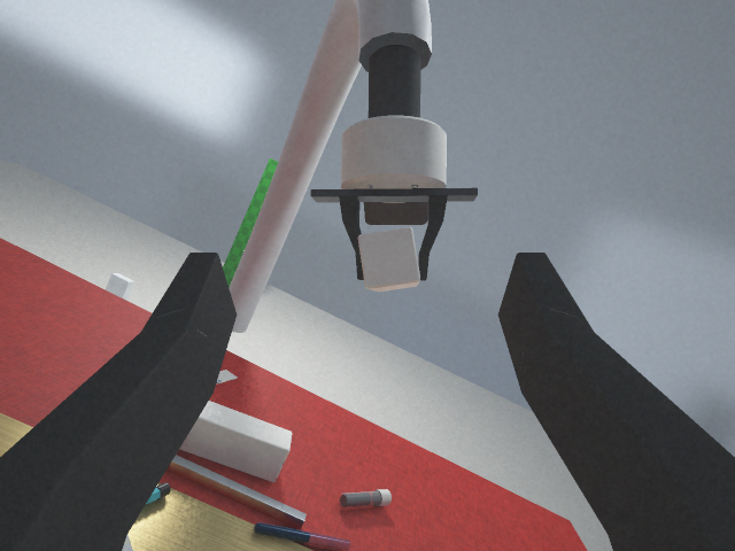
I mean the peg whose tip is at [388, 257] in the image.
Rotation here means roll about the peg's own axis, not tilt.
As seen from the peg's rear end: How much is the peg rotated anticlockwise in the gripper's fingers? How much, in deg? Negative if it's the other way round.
-9.3

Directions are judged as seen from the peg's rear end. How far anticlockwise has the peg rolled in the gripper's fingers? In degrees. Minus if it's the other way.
-9.3

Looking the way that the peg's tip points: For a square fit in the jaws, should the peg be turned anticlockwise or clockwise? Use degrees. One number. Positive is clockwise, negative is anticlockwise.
-9.3

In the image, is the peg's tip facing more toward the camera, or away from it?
Toward
